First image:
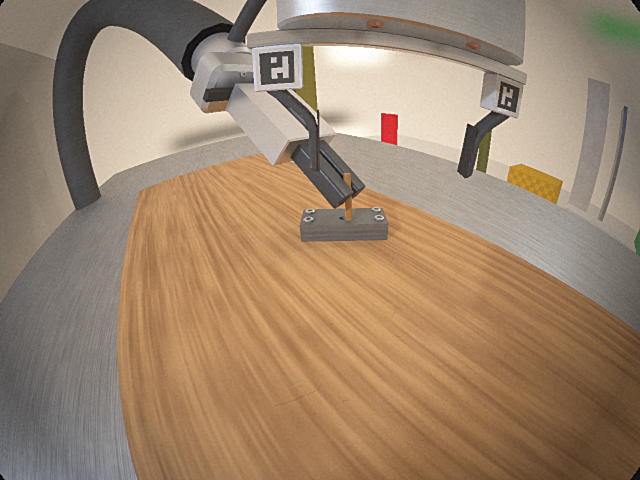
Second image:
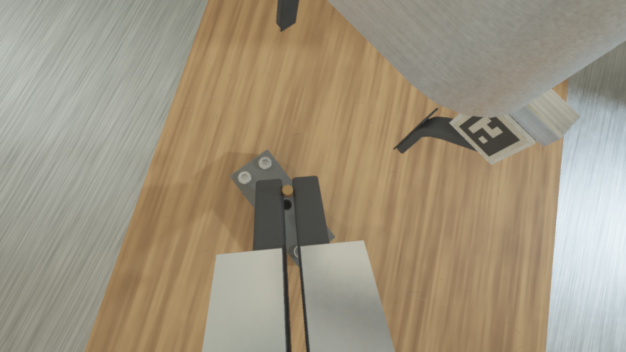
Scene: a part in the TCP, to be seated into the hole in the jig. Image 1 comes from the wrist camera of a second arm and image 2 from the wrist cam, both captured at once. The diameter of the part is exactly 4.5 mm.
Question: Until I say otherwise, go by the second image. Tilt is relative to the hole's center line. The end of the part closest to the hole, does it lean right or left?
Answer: It leans right.
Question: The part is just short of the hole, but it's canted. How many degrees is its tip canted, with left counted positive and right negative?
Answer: -3°
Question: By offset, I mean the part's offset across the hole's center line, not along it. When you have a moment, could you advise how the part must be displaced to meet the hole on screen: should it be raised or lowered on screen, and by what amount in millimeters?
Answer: Lowered, 5.7 mm
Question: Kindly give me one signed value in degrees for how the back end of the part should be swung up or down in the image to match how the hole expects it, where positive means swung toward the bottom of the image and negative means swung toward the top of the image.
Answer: -5°
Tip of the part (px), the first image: (349, 219)
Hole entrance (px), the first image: (343, 217)
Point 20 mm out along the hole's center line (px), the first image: (342, 189)
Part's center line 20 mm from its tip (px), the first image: (347, 190)
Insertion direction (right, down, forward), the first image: [0.06, 0.84, 0.53]
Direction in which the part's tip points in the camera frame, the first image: [0.09, 0.89, 0.44]
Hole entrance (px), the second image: (286, 204)
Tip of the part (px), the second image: (288, 193)
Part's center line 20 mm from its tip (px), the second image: (287, 191)
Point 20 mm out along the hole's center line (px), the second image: (288, 199)
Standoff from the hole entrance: 0.4 mm
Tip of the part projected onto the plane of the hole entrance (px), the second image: (288, 193)
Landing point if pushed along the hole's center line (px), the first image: (349, 220)
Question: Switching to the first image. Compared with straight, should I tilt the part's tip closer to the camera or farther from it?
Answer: Farther from the camera.
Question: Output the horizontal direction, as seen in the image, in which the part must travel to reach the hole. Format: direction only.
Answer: left
